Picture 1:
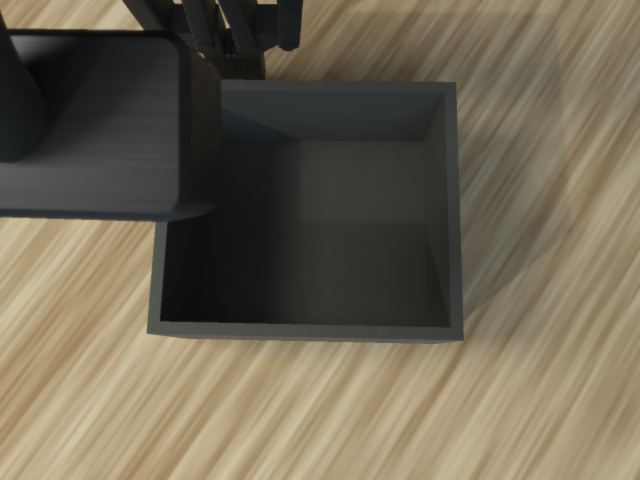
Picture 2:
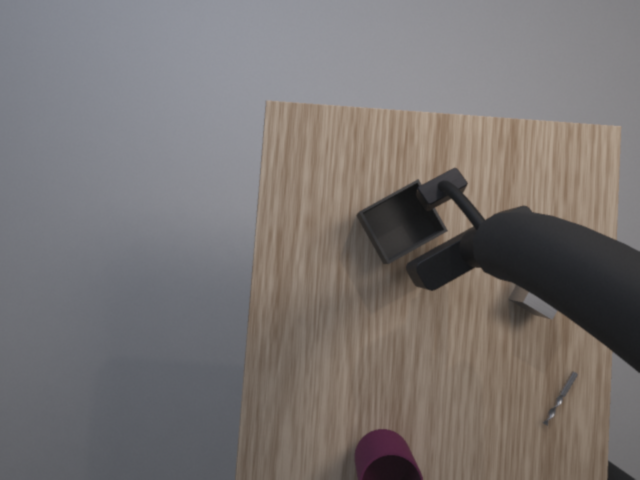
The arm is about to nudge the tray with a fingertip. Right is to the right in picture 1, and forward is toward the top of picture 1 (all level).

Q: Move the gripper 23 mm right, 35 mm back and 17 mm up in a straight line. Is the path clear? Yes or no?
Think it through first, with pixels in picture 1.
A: Path of the gripper's tip: (244, 81) to (294, 142)
Height above the table: 5 mm to 23 mm
After 19 mm, a finger hits the tray at (298, 80).
Answer: No
